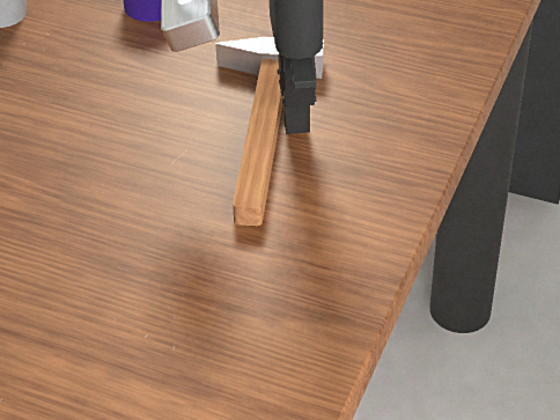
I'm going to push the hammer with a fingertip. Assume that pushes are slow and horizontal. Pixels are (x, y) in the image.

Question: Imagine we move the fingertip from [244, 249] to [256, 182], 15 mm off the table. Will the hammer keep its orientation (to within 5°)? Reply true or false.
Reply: true

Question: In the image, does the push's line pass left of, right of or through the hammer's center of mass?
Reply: Through it
